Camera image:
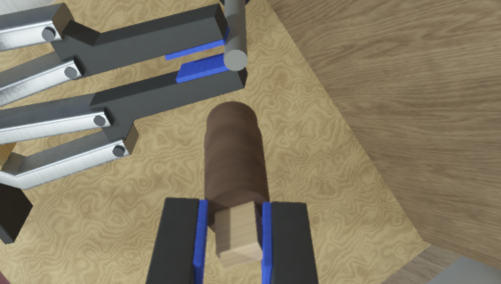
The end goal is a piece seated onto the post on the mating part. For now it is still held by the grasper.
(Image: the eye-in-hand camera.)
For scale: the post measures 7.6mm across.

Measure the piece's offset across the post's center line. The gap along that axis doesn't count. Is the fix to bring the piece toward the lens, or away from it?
Toward the lens, 4 mm.
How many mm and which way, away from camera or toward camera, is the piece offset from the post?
4 mm away from the camera.
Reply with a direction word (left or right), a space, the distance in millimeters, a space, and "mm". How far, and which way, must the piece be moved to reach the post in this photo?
right 1 mm
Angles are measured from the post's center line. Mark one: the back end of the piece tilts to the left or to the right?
right
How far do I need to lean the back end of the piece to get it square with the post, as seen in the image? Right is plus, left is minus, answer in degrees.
-2°
